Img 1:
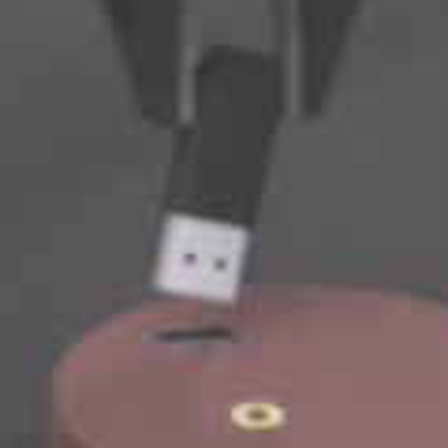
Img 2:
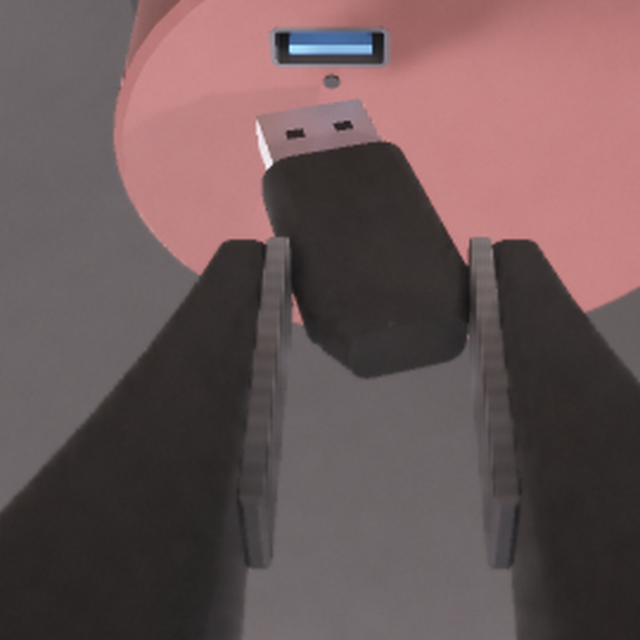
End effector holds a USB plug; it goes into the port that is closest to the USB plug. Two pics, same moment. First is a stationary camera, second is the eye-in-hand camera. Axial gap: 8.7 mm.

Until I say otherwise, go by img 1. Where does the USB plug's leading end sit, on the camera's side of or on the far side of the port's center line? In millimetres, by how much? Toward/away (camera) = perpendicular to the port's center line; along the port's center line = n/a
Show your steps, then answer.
Img 1: leading end at [193, 295], port at [196, 335]
Img 2: leading end at [309, 123], port at [330, 47]
Let g be the gap along the axis, d the offset away from img 1's camera, and s the offset to the right in img 1
s ≈ -0.9 mm
In img 1 it looks 6.3 mm out along the axis: 0.91 g + 0.41 d = 6.3
In img 2 it looks 8.5 mm out along the axis: 0.68 g - 0.7 d + 0.2 s = 8.5
Solving: g = 8.7 mm, d = -3.9 mm
=> 3.9 mm to the camera's side

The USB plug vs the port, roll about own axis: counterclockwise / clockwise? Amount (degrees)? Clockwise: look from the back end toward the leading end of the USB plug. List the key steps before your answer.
Across its leading end, its midline runs from [158, 288] to [227, 301]
Matched to the port, that would run from [158, 288] to [227, 301]
So it's rolled about 0°
=> 0°

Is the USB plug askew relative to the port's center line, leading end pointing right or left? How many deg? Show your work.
Leading end at [193, 295]
30 mm back along its center line: [231, 108]
If it were straight, that would be at [203, 117]
The difference has a component of 28.4 px right
At about 6.4 px/mm, that's 28.4 / 6.4 = 4.4 mm
Its back end leans asin(4.4 / 30) = 8° that way, so its leading end points left
=> 8° left

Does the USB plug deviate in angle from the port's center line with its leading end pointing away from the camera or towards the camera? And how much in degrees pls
21° towards
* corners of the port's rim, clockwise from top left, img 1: [154, 333], [228, 326], [238, 338], [163, 346]
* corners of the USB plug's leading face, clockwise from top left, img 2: [255, 114], [360, 97], [362, 131], [259, 148]
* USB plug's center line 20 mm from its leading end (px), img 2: [352, 219]
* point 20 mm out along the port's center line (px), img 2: [324, 180]
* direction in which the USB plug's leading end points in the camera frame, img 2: [-0.26, -0.49, 0.83]
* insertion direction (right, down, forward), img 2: [0.00, -0.74, 0.67]
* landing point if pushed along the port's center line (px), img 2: [312, 68]
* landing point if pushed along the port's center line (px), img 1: [190, 345]

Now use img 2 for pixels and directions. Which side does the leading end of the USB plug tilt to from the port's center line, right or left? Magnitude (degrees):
14° left

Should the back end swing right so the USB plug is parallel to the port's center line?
no

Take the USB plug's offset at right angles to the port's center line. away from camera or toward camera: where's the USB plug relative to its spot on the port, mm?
away from camera, 3.5 mm

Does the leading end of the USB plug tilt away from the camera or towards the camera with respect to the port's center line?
away

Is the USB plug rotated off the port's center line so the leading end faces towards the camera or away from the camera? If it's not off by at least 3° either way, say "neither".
away
